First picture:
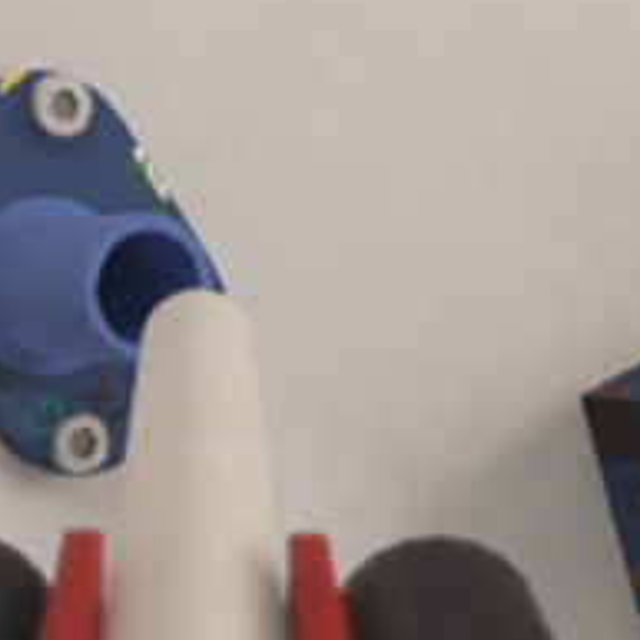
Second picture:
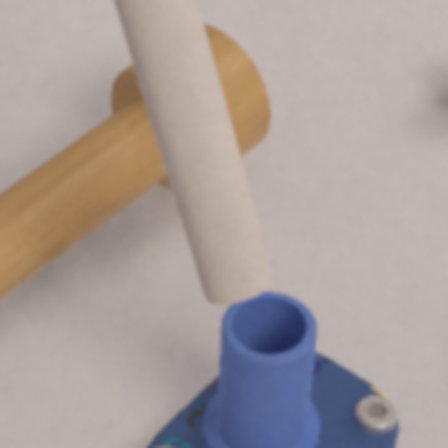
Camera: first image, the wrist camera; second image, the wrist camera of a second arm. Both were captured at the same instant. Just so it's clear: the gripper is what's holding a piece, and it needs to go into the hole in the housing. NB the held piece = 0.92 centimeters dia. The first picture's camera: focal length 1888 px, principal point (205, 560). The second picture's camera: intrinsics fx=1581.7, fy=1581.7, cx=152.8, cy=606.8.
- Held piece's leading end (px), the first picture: (198, 345)
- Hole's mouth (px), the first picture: (149, 289)
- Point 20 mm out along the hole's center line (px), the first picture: (269, 292)
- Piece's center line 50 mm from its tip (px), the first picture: (195, 544)
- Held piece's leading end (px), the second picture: (239, 287)
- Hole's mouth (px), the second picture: (269, 325)
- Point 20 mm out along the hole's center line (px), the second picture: (278, 214)
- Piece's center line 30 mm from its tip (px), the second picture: (171, 56)
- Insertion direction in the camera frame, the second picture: [0.01, 0.52, 0.85]
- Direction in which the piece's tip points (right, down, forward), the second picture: [0.30, 0.80, 0.52]
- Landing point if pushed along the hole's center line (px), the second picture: (237, 332)
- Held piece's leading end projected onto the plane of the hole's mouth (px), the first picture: (151, 342)
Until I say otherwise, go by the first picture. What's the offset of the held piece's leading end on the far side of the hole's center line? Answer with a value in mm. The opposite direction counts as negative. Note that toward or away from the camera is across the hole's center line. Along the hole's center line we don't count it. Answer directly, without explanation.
0
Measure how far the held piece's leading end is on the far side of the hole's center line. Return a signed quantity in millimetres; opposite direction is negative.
0
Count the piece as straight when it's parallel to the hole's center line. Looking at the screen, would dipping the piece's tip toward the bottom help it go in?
Yes
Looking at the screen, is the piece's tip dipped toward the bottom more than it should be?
No
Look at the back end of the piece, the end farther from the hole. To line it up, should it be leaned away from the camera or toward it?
Away
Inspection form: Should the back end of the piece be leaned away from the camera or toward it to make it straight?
The back end should be leaned 28° away from the camera.
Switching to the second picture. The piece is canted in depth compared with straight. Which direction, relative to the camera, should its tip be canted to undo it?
Away from the camera
